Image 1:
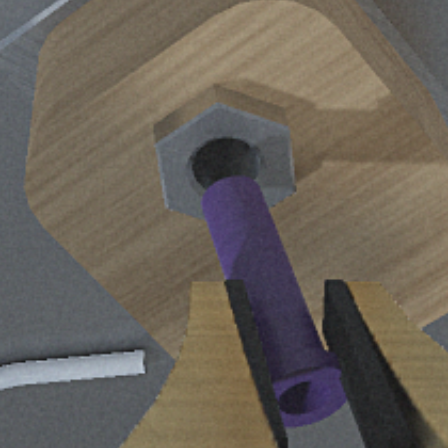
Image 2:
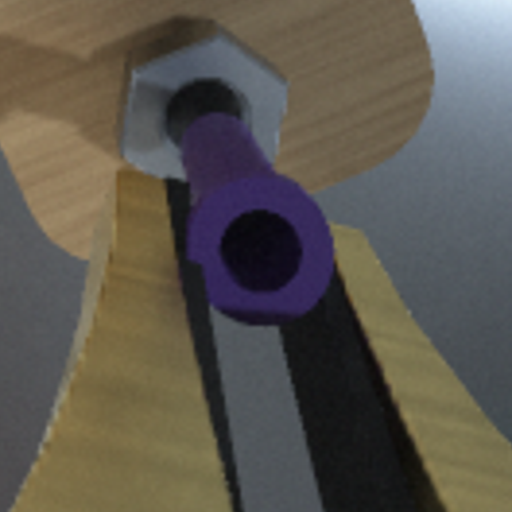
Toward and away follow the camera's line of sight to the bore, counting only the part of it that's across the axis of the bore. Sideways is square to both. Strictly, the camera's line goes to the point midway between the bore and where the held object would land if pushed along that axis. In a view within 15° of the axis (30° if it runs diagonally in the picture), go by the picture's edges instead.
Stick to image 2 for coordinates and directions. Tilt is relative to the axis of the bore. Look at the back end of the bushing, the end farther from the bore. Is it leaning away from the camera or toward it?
Toward it
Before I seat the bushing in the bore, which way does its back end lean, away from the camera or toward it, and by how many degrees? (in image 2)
Toward the camera, by 16 degrees.
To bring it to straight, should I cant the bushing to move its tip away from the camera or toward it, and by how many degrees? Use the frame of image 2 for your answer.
Tip toward the camera, 16°
